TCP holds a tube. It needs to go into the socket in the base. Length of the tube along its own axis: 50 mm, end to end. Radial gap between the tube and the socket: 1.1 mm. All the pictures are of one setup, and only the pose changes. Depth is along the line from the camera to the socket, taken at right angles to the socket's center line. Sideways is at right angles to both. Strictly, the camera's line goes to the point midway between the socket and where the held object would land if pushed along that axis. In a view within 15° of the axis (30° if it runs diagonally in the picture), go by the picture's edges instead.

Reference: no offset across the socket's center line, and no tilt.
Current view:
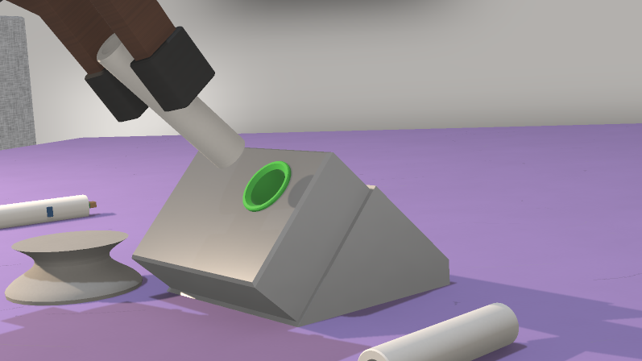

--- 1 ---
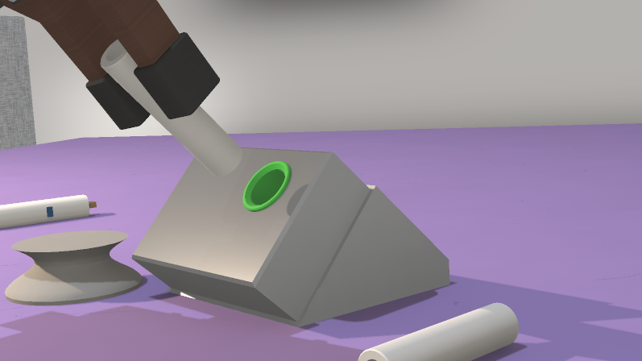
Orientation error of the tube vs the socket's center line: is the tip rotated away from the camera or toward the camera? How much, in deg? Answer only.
away, 4 deg

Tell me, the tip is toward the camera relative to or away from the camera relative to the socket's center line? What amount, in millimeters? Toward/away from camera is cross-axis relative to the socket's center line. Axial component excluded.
toward, 2.2 mm

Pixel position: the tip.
x=227, y=161

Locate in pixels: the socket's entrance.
x=265, y=184

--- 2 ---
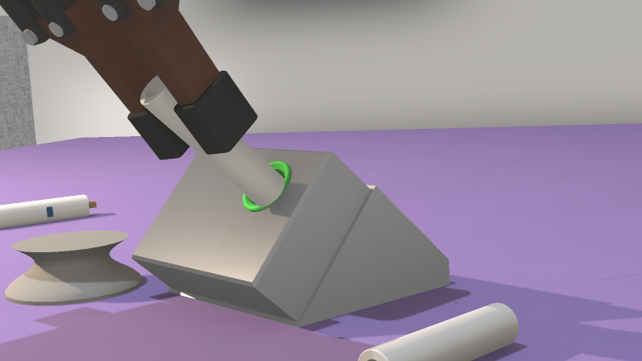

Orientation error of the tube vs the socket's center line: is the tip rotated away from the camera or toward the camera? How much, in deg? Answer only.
0 deg

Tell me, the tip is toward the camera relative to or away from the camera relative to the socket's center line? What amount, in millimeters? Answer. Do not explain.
toward, 8.7 mm

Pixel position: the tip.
x=270, y=191

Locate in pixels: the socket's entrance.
x=265, y=184
